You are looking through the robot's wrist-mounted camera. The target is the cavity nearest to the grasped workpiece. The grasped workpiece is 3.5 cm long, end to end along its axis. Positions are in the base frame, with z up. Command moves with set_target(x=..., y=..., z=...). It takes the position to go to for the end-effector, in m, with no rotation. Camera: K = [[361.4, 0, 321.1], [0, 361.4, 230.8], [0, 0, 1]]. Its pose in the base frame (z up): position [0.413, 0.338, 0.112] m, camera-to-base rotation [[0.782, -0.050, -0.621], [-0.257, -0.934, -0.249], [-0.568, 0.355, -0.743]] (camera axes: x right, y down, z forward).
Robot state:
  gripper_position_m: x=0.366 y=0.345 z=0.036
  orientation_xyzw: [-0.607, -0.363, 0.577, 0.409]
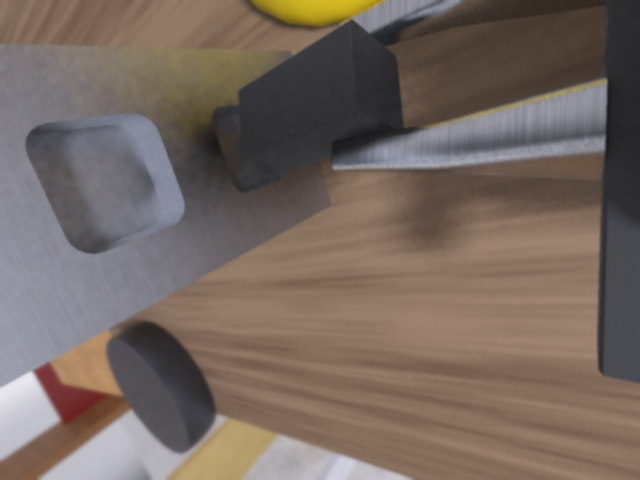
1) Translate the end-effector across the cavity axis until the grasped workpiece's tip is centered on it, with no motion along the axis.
set_target(x=0.366, y=0.342, z=0.036)
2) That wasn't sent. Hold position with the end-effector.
set_target(x=0.366, y=0.345, z=0.036)
